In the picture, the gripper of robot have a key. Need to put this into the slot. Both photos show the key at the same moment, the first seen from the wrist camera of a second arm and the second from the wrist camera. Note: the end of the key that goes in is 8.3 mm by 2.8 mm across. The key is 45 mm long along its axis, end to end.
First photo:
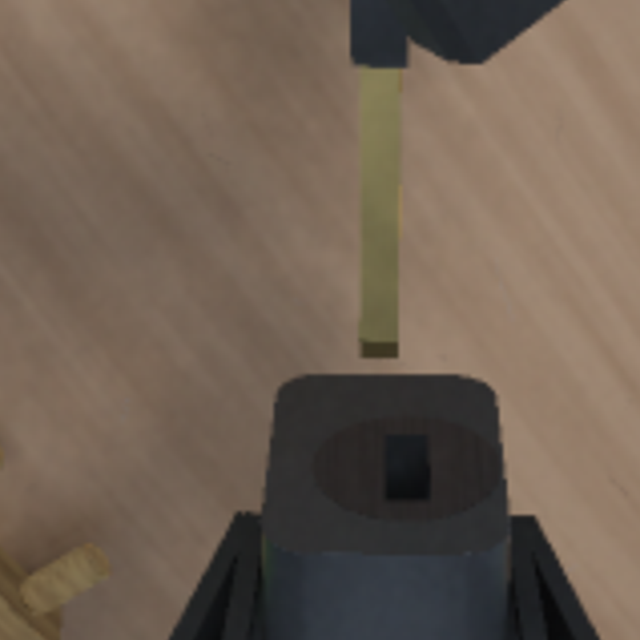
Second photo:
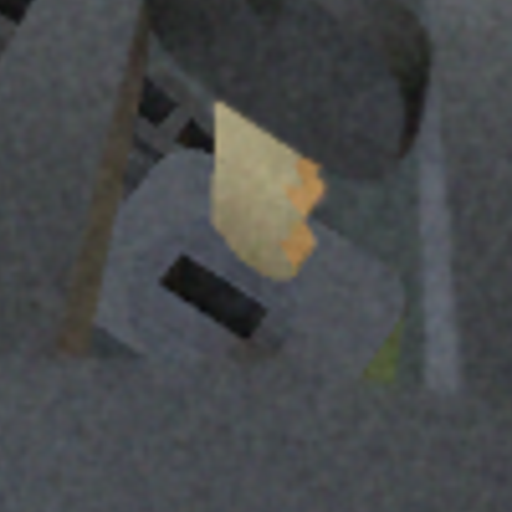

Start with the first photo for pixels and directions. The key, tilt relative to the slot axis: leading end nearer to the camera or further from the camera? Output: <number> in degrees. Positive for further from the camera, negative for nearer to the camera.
-3

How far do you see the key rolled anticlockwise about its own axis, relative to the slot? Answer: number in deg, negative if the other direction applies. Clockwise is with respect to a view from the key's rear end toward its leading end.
-1

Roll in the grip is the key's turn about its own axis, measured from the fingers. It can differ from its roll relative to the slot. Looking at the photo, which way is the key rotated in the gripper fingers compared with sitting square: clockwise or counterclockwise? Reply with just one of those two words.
clockwise

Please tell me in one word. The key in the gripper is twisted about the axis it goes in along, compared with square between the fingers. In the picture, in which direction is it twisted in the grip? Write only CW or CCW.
CW

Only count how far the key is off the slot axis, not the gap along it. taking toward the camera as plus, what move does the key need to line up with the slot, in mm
+3.6 mm
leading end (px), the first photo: (379, 349)
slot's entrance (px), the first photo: (406, 466)
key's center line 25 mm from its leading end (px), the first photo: (382, 41)
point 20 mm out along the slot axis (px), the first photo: (409, 241)
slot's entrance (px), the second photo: (213, 296)
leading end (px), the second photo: (264, 255)
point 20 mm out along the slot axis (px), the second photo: (207, 184)
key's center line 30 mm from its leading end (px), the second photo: (281, 71)
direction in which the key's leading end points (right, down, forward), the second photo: [-0.03, 0.54, 0.84]
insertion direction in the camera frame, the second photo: [0.01, 0.57, 0.82]
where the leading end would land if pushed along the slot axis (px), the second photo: (264, 300)
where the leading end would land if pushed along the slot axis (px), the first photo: (379, 440)

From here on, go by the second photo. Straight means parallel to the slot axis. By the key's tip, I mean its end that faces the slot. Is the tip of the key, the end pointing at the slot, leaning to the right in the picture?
No

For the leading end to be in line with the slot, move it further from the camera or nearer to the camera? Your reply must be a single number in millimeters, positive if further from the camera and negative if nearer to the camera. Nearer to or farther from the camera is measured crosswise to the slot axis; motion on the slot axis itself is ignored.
0.4
